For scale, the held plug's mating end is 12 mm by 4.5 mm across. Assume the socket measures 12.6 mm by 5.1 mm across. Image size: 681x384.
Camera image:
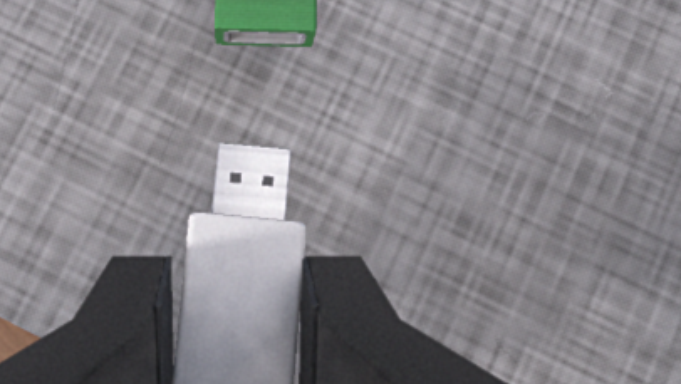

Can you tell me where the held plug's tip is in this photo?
(254, 147)

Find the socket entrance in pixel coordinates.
(264, 37)

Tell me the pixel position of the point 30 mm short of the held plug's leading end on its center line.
(237, 331)

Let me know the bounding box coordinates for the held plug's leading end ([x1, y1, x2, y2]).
[218, 141, 291, 152]

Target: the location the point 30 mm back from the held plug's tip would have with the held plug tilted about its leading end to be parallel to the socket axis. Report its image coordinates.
(249, 331)

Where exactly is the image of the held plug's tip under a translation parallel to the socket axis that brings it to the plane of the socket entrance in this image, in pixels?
(257, 33)

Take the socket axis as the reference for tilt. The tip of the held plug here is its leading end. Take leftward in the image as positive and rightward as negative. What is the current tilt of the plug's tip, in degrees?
-4°

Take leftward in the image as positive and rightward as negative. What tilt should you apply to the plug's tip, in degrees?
4°

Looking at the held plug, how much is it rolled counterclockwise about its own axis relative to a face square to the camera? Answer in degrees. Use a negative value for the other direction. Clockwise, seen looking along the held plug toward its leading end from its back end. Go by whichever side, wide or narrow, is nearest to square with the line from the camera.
0

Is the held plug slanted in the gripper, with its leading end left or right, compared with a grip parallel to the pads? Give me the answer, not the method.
Right

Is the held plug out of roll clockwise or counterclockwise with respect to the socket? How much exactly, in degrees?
0°

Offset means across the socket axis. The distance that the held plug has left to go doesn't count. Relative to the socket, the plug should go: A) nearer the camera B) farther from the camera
B
